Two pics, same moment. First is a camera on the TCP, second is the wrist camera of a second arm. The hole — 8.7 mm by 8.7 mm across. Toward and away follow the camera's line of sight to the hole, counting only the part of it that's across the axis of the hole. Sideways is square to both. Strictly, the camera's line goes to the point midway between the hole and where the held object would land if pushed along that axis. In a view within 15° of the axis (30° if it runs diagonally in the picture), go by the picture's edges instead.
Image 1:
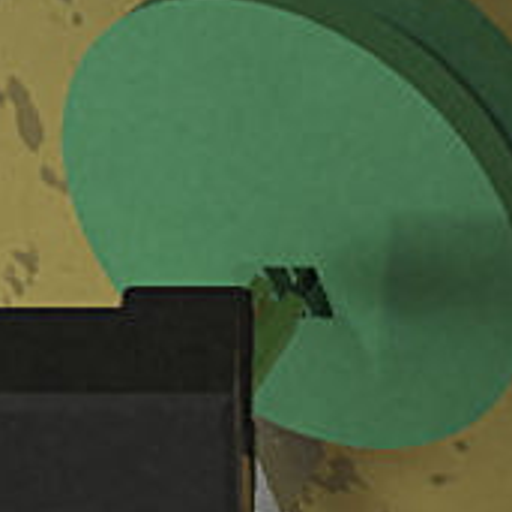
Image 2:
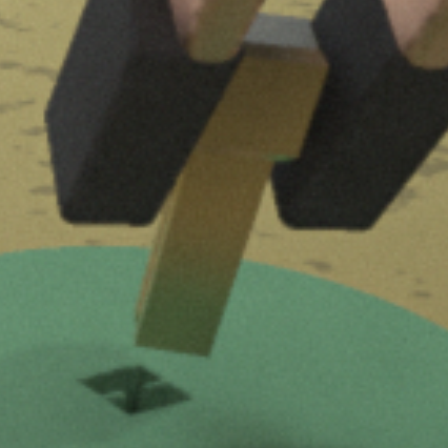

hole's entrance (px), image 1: (299, 293)
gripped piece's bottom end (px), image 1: (274, 306)
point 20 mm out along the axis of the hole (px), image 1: (223, 384)
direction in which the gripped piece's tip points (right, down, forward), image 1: [0.42, -0.62, 0.67]
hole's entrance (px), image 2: (135, 388)
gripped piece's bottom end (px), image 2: (170, 333)
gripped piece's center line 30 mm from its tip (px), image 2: (256, 50)
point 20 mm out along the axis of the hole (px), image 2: (171, 211)
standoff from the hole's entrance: 6 mm
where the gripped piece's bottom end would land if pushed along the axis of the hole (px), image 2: (159, 387)
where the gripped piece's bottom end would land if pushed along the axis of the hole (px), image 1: (297, 278)

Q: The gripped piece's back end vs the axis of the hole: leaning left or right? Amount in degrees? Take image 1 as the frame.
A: right, 4°

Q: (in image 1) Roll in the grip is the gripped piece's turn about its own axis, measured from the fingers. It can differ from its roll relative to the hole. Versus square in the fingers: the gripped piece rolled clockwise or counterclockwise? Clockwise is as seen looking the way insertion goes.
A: clockwise

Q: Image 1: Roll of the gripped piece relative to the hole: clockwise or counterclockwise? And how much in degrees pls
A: clockwise, 39°

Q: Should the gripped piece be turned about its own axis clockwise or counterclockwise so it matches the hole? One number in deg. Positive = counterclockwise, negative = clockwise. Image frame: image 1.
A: 39

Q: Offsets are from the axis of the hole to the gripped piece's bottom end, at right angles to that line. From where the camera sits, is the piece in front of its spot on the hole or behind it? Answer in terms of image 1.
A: in front

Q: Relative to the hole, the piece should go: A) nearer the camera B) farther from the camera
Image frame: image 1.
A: B
